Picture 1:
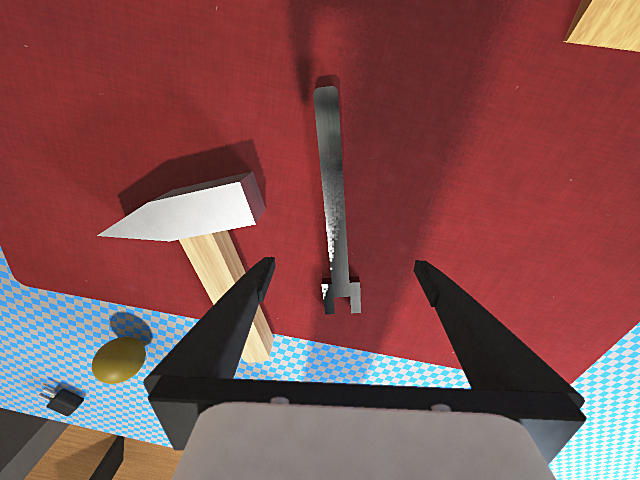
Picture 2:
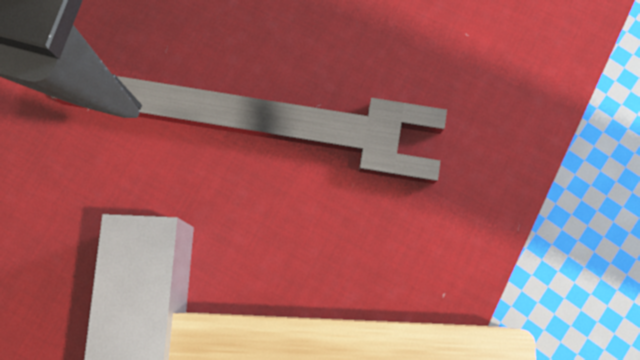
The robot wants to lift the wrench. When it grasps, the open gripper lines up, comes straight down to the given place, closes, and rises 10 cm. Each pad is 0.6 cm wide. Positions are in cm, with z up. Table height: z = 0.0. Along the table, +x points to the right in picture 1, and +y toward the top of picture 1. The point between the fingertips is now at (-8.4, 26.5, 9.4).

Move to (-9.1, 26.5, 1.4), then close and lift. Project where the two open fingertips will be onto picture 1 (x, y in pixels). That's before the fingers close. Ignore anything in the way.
(287, 205) and (375, 206)

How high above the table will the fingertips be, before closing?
1.4 cm

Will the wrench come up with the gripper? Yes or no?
No
